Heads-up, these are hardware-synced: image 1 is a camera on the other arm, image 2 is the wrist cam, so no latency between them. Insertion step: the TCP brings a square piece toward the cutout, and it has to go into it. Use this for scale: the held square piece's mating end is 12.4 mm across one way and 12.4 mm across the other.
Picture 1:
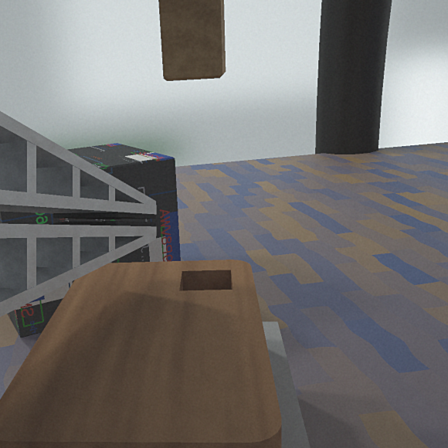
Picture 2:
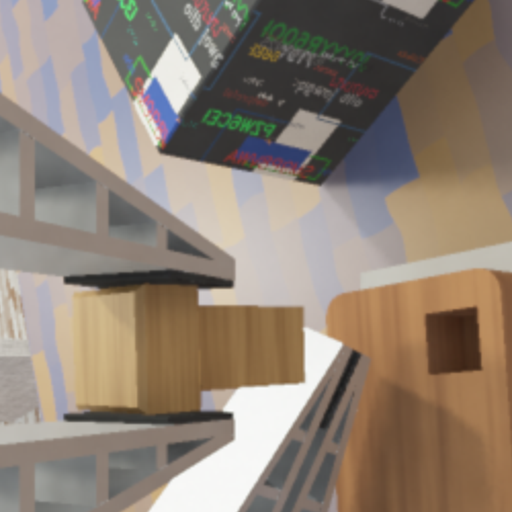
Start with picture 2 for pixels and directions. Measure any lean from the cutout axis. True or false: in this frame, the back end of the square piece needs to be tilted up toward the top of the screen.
True

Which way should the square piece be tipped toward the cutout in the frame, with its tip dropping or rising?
dropping

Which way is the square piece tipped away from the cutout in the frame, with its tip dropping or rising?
rising

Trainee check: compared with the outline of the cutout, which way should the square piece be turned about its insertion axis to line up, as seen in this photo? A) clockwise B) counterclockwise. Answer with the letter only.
B

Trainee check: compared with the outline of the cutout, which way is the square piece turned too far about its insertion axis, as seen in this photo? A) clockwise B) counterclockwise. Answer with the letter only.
A

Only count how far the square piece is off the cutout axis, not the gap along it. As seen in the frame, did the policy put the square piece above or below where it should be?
Below

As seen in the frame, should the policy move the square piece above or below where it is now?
Above
